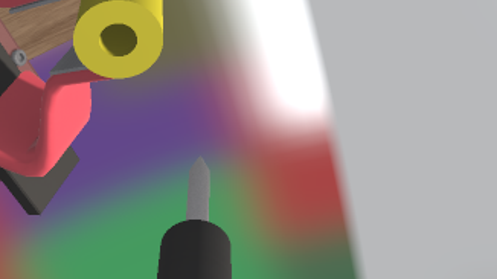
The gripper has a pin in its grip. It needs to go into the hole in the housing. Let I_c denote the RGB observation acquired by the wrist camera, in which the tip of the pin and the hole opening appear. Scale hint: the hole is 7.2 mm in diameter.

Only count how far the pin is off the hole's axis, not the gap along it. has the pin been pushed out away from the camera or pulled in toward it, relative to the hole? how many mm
pushed out away from the camera, 27 mm
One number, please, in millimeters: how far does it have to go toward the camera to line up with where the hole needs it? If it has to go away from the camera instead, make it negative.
+27 mm
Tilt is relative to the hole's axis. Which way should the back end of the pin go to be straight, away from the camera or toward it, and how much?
Away from the camera, 5 degrees.
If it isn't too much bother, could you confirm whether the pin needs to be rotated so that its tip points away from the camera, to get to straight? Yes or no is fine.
No
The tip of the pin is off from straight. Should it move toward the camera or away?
toward
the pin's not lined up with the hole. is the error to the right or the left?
to the right
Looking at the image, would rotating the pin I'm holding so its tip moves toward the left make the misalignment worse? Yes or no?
No
